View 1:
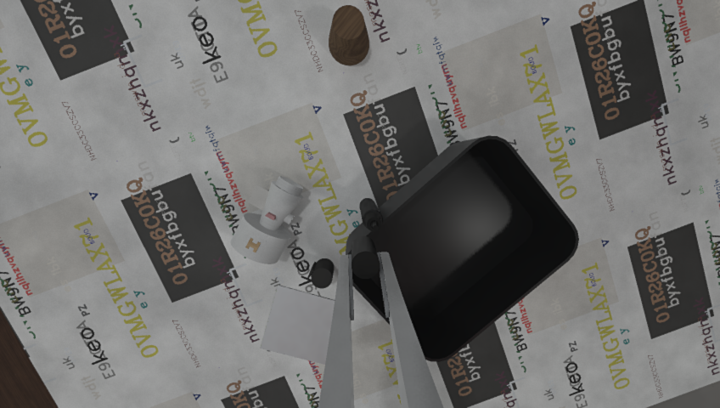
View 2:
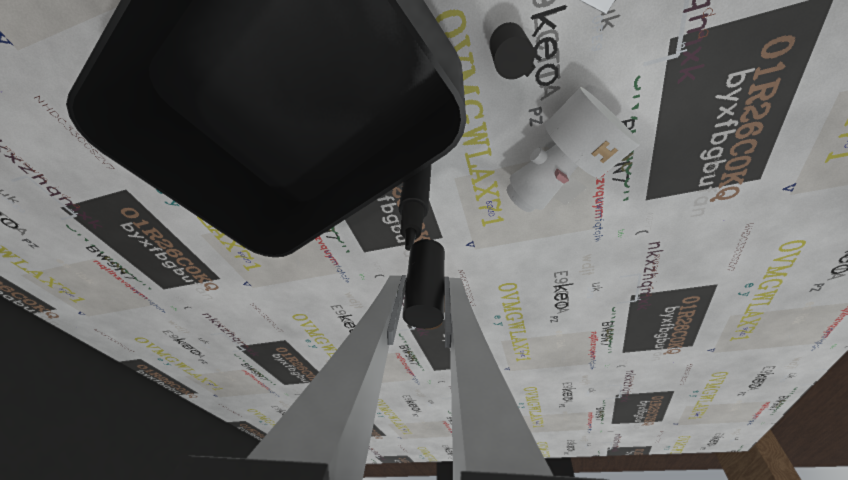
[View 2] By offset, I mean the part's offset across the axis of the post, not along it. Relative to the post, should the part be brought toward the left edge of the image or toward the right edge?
It should be brought toward the left edge.
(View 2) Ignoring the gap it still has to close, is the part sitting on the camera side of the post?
Yes
